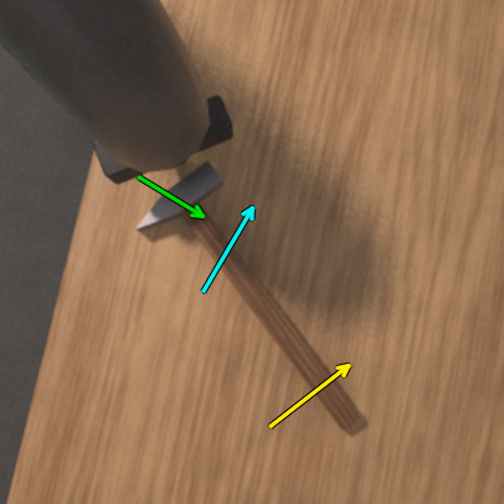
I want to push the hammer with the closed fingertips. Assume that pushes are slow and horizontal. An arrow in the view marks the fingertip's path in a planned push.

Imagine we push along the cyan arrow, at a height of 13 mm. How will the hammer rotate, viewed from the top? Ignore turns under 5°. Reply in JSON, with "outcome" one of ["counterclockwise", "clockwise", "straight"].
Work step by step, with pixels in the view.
The push goes from (203, 291) to (252, 208).
In the view, it goes mostly up.
The center of mass is at (197, 213).
The push's line passes right of the center of mass.
Pushing up, right of the center of mass, turns it counterclockwise.
Answer: {"outcome": "counterclockwise"}
